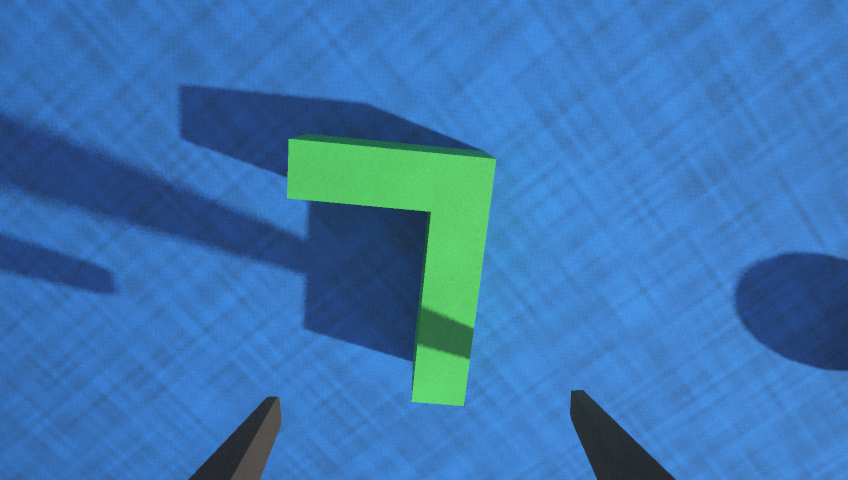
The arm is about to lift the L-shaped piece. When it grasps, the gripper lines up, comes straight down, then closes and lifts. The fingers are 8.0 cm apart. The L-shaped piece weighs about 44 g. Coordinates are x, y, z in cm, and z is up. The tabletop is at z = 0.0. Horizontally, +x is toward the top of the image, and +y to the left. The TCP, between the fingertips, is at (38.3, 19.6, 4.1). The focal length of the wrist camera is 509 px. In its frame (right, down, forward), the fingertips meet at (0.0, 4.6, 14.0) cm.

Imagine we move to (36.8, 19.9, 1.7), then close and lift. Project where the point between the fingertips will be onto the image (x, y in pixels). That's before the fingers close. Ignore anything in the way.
(417, 401)

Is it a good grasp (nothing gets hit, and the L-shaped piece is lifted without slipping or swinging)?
No

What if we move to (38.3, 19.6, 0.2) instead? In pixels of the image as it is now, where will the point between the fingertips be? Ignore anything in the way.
(424, 341)

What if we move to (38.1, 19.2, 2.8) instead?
(440, 384)
